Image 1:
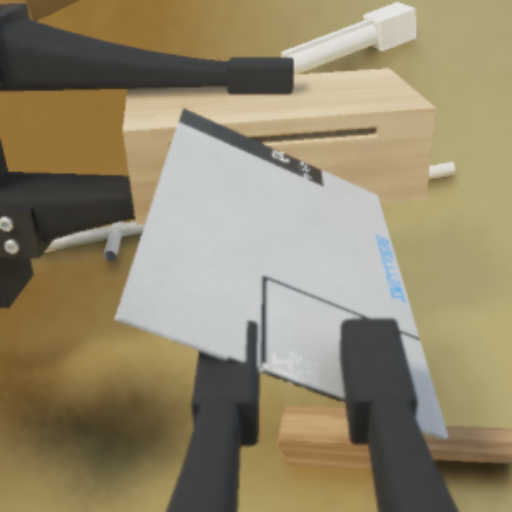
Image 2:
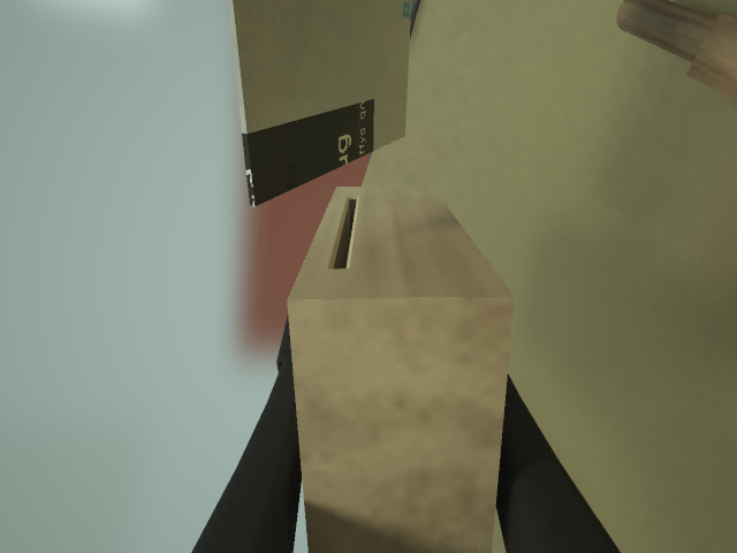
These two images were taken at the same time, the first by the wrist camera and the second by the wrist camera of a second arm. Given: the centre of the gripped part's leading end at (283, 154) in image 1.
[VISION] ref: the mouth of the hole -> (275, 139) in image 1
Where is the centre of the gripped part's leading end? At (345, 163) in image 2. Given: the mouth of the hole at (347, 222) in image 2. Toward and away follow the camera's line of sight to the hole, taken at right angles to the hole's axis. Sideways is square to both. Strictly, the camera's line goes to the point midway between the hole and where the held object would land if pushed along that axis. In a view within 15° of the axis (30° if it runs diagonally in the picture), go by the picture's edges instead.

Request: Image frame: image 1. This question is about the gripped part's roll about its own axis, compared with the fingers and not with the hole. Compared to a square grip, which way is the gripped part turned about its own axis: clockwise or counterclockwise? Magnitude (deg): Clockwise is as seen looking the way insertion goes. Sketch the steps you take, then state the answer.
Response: Across its tip, its midline runs from (188, 111) to (371, 194)
Square in the fingers, that would run from (181, 156) to (385, 151)
So it's rolled about 27° clockwise
So: 27° clockwise
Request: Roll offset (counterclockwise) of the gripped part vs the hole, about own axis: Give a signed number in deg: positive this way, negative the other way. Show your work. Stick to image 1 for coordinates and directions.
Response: Across its tip, its midline runs from (188, 111) to (371, 194)
Matched to the hole, that would run from (181, 156) to (385, 151)
So it's rolled about 27° clockwise
So: -27
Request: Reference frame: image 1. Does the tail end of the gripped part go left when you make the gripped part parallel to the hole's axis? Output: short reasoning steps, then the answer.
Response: Tip at (283, 154)
50 mm back along its center line: (286, 256)
If it were straight, that would be at (325, 247)
The difference has a component of 39.2 px left
At about 5.29 px/mm, that's 39.2 / 5.29 = 7.4 mm
Its tail end leans asin(7.4 / 50) = 9° that way, so its tip points right
So: no
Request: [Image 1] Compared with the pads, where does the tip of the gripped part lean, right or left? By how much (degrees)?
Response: 0°
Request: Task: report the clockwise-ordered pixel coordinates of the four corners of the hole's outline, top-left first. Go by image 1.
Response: (172, 144), (375, 128), (374, 135), (173, 150)
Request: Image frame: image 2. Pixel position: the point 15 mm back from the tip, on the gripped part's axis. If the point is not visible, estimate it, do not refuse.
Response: (344, 77)
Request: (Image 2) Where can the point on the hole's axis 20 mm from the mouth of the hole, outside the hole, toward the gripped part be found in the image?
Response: (344, 113)
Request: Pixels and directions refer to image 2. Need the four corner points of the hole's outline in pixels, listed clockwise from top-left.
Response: (349, 197), (356, 196), (345, 266), (332, 266)
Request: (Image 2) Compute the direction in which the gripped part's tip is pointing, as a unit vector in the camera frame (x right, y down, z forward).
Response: [-0.01, 0.88, 0.47]
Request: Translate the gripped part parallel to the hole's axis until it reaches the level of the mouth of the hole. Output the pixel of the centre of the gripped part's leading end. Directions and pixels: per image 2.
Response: (347, 221)
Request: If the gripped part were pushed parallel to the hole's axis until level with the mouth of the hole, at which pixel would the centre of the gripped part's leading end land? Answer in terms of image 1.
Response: (276, 139)
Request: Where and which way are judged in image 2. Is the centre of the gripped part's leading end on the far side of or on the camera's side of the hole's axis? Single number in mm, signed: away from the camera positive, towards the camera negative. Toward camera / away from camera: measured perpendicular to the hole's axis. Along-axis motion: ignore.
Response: 0.2
